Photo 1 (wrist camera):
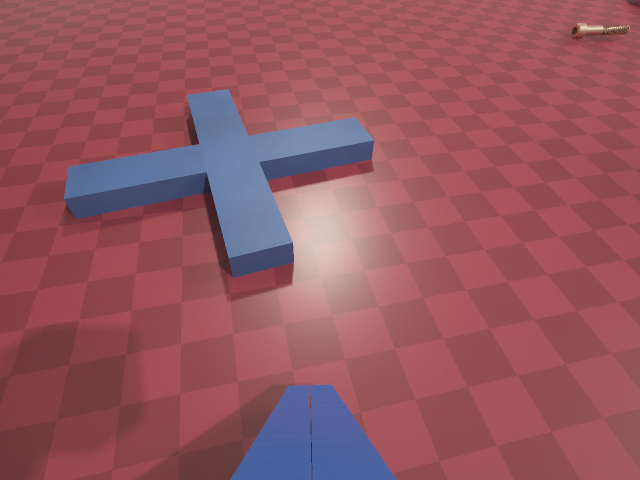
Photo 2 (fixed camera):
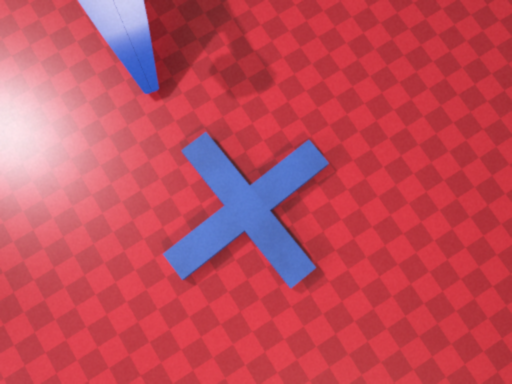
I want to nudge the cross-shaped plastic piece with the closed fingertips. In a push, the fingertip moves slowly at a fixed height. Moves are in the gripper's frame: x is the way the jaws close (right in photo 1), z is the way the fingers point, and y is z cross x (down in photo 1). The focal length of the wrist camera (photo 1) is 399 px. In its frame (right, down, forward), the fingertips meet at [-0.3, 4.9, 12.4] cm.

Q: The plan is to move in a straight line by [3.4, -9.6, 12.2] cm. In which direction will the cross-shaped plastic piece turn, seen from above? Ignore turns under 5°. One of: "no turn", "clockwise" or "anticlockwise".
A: anticlockwise

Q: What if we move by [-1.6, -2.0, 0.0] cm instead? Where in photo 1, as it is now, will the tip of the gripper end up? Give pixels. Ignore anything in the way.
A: [257, 339]

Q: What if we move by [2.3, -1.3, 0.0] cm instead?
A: [385, 357]

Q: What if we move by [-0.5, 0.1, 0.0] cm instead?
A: [295, 402]
